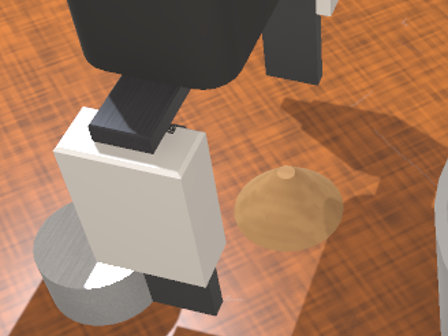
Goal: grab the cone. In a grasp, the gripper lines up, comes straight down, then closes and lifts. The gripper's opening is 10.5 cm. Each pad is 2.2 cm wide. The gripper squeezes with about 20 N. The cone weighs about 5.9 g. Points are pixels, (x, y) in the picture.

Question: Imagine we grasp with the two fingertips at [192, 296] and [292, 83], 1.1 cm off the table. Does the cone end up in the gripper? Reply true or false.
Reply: false
